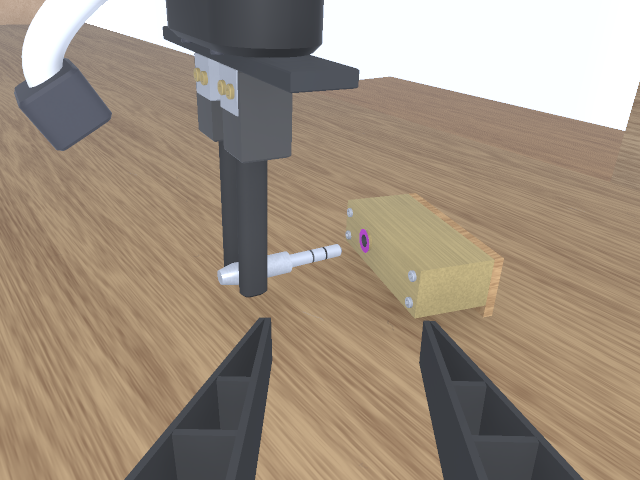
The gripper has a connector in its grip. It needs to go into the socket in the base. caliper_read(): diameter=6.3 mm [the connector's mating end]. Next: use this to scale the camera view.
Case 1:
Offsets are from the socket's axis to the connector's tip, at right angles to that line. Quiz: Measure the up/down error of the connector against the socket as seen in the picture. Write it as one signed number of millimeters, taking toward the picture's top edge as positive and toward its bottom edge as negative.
-2.9 mm

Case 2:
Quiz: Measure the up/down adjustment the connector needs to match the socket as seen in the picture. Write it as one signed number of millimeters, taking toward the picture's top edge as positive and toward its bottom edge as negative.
+2.9 mm

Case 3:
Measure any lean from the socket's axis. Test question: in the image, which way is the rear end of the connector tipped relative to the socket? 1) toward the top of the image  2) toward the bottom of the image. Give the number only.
2

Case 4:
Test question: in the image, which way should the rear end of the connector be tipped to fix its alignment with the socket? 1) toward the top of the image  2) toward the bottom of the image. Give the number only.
1

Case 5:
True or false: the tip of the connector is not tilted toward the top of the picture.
False

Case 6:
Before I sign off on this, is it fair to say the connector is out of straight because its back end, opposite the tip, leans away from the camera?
No

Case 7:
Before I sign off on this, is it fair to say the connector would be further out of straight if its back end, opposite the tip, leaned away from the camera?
No

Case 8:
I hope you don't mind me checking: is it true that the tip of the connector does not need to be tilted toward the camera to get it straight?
No

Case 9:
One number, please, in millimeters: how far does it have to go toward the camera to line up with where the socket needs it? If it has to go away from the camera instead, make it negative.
-5.8 mm
